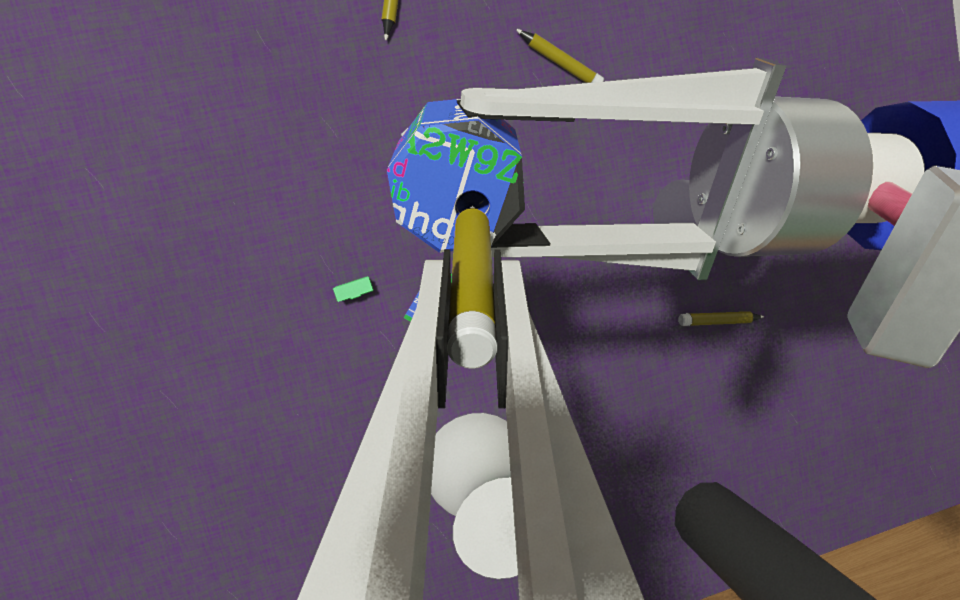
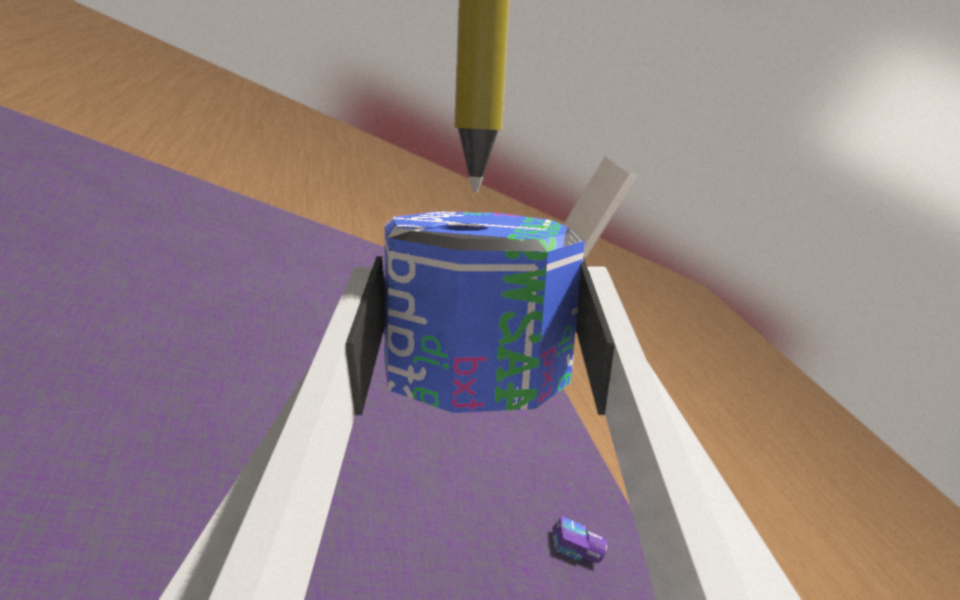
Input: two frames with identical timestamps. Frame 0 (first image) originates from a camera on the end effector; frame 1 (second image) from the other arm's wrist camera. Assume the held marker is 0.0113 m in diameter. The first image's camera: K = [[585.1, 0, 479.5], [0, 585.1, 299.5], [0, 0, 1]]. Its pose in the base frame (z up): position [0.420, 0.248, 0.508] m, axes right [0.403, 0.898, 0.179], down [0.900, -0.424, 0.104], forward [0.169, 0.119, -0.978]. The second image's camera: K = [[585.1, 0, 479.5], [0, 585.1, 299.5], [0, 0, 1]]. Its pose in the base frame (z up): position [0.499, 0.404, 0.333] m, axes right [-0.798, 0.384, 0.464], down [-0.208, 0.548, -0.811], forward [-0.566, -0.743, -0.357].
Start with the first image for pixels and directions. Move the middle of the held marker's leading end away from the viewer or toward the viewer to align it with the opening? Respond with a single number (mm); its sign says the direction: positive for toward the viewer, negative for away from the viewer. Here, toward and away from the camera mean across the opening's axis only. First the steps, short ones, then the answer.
The first image: leading end at (472, 208), opening at (472, 208)
The second image: leading end at (475, 192), opening at (459, 226)
Let g be the gap along the axis, d the offset away from the first image's camera, and s the offset to the right in the first image
s ≈ 0.0 mm
In the first image it looks 0.0 mm out along the axis: 0.37 g + 0.93 d = 0.0
In the second image it looks 8.4 mm out along the axis: 0.99 g - 0.01 d - 0.15 s = 8.4
Solving: g = 8.5 mm, d = -3.4 mm
So: -3.4

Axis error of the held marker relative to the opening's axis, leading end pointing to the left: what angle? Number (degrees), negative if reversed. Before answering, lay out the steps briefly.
Leading end at (472, 208)
50 mm back along its center line: (472, 275)
If it were straight, that would be at (472, 275)
The difference has a component of 0.0 px to the left
At about 3.62 px/mm, that's 0.0 / 3.62 = 0.0 mm
Its tail end leans asin(0.0 / 50) = 0° that way
So: 0

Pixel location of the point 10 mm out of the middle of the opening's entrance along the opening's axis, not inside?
(472, 218)

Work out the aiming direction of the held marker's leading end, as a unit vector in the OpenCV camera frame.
[-0.01, -0.51, 0.86]

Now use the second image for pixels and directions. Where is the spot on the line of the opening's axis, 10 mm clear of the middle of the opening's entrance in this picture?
(461, 185)

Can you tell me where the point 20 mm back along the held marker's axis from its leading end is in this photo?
(479, 105)

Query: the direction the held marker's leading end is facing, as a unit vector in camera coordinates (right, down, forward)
[-0.05, 0.96, 0.27]

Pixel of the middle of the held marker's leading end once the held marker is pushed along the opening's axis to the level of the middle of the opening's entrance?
(473, 227)

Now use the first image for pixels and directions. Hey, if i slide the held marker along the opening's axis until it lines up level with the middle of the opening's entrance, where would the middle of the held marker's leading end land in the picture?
(472, 199)
